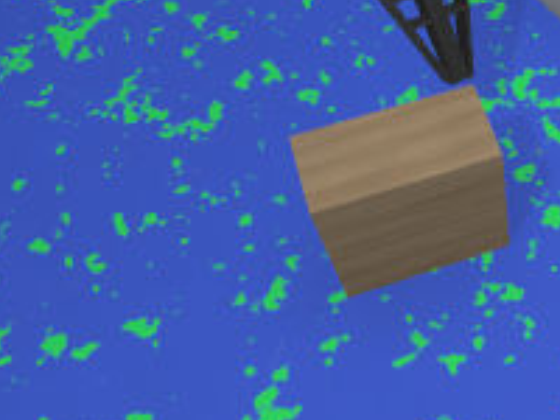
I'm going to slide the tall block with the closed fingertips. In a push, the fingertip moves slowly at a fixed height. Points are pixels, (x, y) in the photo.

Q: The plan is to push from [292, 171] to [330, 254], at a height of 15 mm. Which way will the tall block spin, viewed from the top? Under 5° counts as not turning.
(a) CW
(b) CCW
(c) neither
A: b
